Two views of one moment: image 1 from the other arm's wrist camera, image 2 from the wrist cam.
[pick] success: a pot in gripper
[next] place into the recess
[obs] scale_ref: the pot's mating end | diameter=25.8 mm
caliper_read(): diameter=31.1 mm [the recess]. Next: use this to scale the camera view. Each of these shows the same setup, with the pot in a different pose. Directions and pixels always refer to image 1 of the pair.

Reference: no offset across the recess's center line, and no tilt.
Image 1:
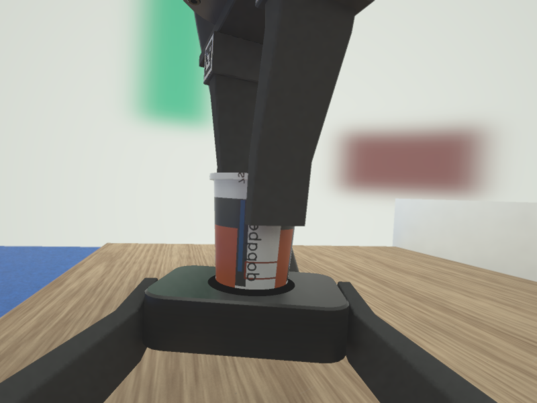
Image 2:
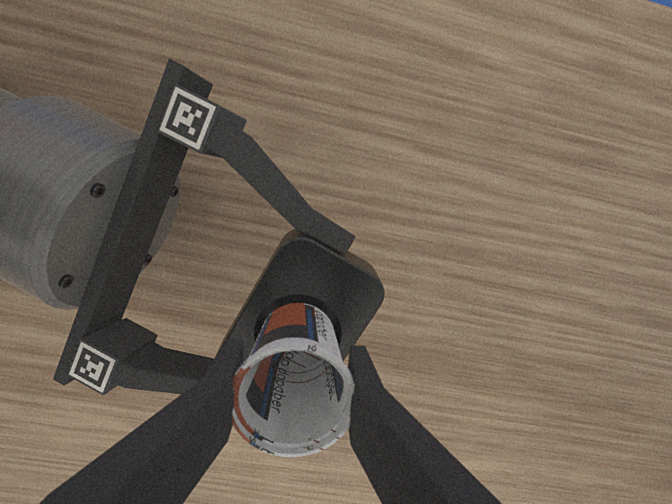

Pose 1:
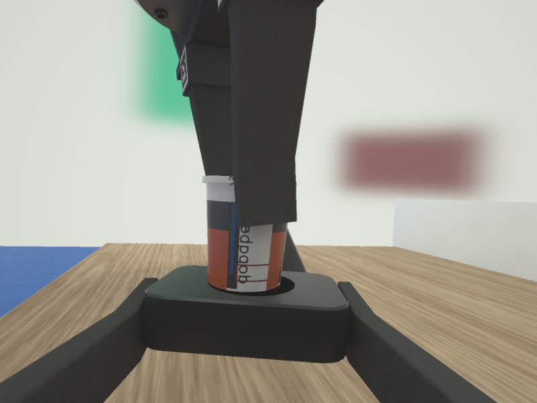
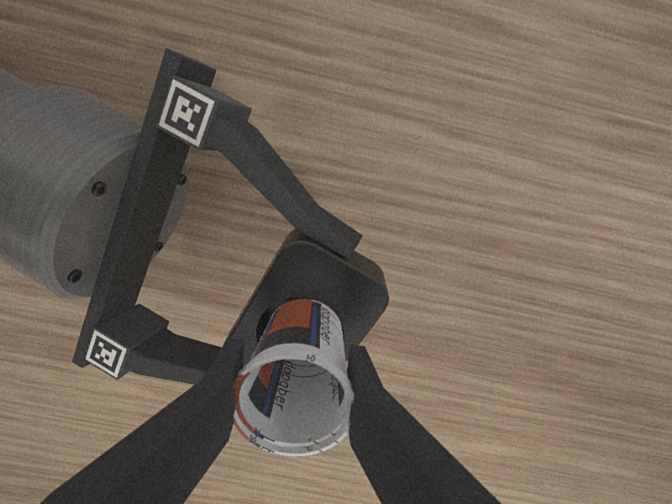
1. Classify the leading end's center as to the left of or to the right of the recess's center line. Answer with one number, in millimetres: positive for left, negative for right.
2.7
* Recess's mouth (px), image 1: [251, 281]
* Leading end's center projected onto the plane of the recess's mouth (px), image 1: [244, 281]
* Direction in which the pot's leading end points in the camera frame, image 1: [-0.06, 1.00, 0.02]

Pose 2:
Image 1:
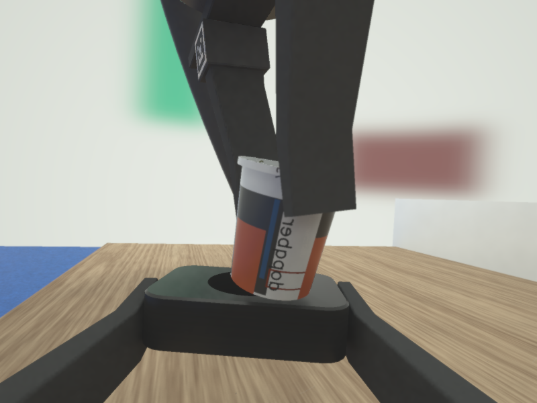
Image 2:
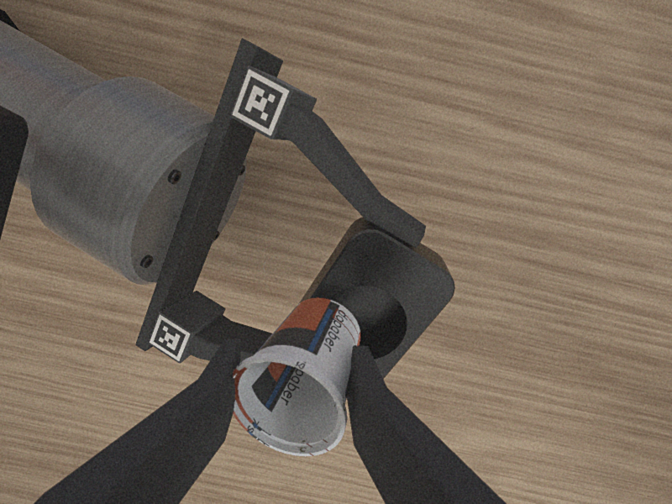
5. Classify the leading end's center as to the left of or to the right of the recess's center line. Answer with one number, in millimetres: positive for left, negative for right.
-6.3
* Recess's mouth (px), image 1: [251, 281]
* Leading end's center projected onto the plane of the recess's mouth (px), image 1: [269, 293]
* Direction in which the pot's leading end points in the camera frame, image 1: [-0.19, 0.97, 0.18]

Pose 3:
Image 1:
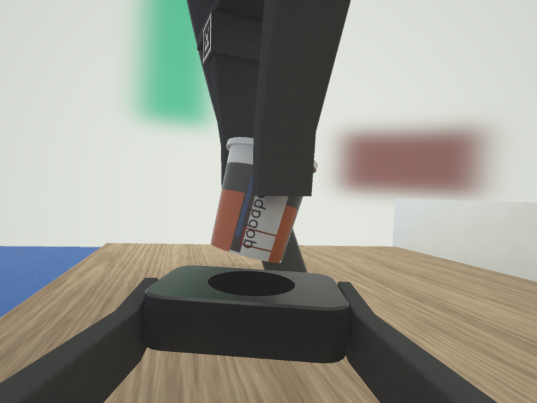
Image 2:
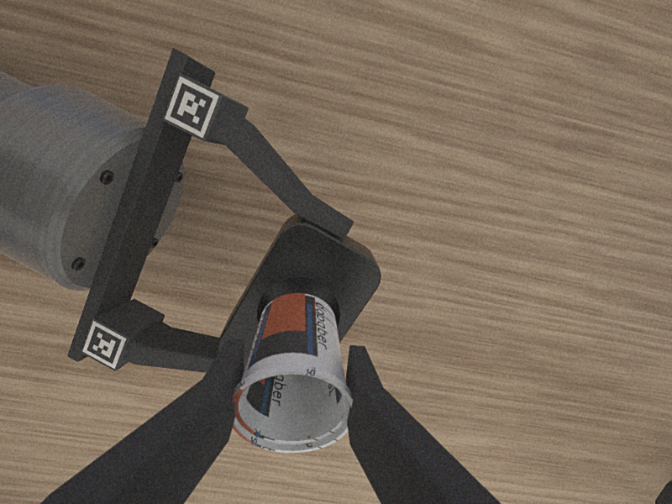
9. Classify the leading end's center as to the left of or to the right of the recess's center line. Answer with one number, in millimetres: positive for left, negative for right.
2.6
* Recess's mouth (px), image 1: [251, 281]
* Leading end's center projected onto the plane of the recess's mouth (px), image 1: [244, 282]
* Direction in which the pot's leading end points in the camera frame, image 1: [-0.26, 0.96, -0.08]

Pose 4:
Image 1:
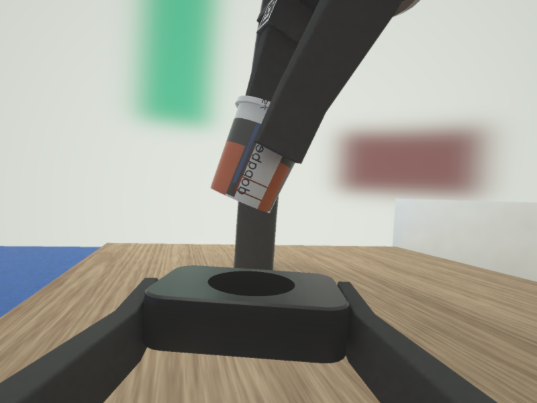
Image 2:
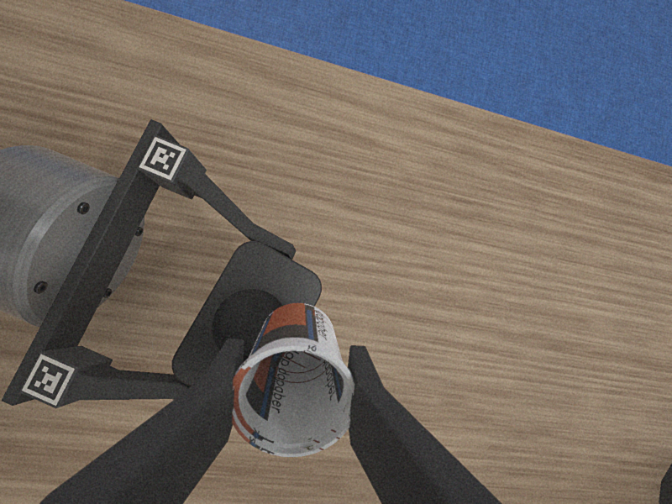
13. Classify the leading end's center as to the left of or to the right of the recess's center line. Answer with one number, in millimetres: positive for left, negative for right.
6.1
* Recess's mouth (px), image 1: [251, 281]
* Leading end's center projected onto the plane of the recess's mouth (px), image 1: [236, 271]
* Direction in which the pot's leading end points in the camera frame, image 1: [-0.40, 0.92, 0.01]

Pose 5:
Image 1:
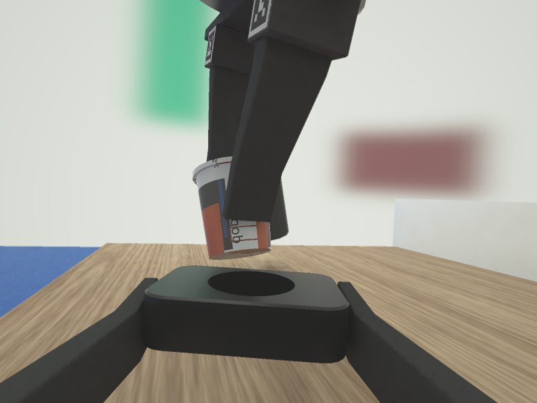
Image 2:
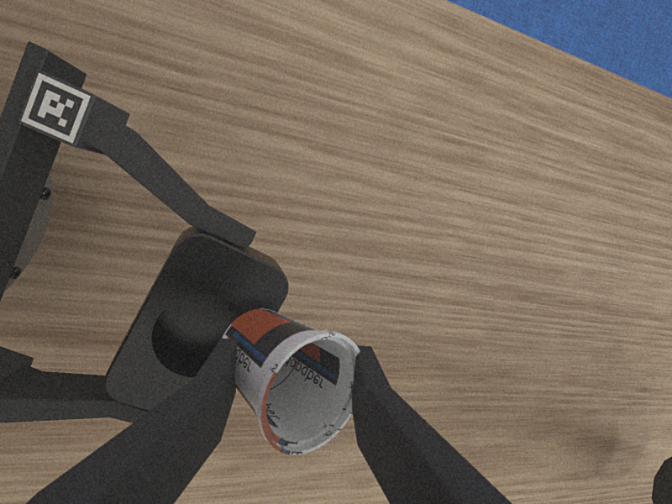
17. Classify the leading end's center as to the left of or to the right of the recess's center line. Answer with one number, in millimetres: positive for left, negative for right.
4.9
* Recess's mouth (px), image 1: [251, 281]
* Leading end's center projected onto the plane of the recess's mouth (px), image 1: [239, 269]
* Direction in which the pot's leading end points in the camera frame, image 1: [0.14, 0.95, -0.28]
